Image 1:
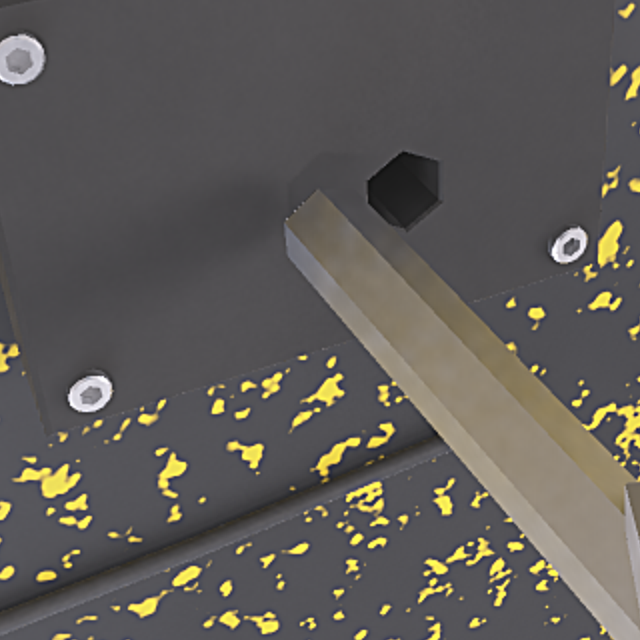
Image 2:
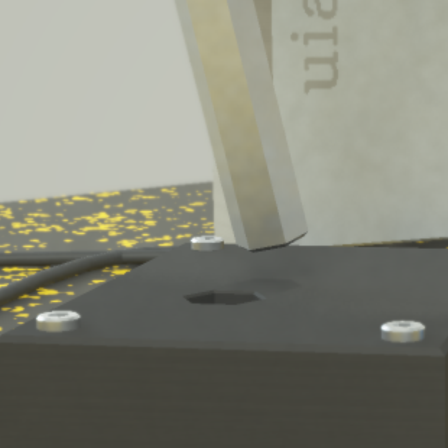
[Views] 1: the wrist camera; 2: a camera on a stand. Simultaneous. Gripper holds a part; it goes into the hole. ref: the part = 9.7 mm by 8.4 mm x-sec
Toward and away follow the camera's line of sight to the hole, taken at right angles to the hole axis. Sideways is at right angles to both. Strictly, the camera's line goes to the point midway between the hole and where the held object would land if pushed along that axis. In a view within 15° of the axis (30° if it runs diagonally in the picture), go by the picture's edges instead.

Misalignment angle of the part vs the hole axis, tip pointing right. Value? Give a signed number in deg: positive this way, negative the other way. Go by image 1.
-1.7

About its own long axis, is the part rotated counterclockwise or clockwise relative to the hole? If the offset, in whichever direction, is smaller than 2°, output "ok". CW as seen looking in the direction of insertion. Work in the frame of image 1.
Counterclockwise

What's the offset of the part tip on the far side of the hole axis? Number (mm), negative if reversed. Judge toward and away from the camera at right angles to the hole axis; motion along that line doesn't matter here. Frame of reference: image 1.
-9.3

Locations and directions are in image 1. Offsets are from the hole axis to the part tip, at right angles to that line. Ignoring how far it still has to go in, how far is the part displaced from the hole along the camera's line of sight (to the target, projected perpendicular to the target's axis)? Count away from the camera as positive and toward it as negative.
-9.3 mm

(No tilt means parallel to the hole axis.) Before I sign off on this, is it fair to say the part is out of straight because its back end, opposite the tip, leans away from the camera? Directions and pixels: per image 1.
Yes

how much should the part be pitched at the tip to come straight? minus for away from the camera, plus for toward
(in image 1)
-13.5°

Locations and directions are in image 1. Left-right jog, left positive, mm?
-8.9 mm

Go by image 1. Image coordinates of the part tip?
(318, 219)

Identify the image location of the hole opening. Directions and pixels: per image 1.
(405, 191)

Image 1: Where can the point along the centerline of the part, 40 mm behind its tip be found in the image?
(576, 503)

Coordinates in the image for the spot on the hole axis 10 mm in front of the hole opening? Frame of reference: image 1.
(448, 236)

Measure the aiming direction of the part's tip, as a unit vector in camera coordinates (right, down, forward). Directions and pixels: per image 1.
[-0.50, -0.57, 0.65]

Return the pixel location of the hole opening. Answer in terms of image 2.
(224, 297)

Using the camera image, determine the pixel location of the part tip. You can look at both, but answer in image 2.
(273, 241)

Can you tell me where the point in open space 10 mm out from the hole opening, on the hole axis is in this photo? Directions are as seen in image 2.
(222, 217)

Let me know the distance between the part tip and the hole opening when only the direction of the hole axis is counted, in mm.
5.2 mm

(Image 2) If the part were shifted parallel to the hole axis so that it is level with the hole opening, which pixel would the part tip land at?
(274, 280)

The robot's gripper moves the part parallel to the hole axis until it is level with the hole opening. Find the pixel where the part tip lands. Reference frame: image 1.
(299, 196)

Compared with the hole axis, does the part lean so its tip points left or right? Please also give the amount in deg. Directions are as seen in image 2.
Right, 12.4°

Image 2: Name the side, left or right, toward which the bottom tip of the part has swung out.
right

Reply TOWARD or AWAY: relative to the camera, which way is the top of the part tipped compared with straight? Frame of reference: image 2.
TOWARD

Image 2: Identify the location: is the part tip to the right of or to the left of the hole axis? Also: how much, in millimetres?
Right, 6.3 mm

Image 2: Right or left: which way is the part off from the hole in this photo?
It's off to the right.
